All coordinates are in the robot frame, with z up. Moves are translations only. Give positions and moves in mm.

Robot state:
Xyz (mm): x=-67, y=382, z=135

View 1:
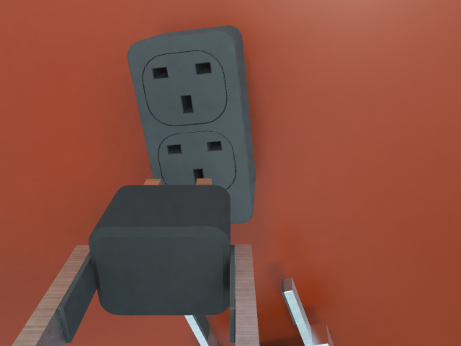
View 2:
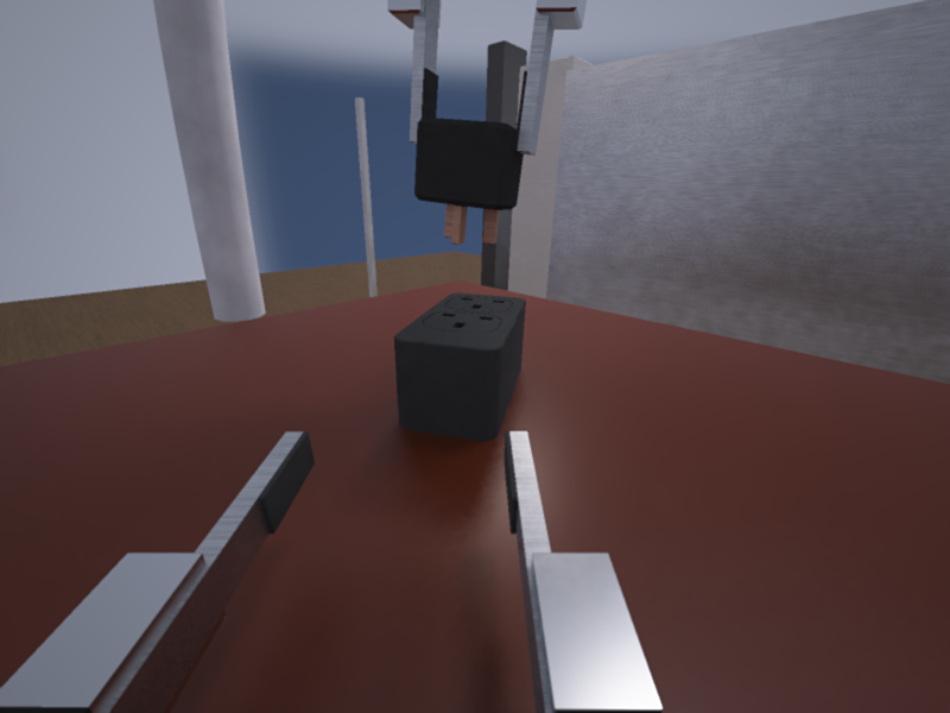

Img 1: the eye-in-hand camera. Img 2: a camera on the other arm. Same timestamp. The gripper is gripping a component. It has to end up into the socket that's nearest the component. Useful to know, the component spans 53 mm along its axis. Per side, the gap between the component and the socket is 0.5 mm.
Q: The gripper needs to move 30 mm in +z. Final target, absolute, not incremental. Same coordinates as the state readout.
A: x=-67, y=382, z=165
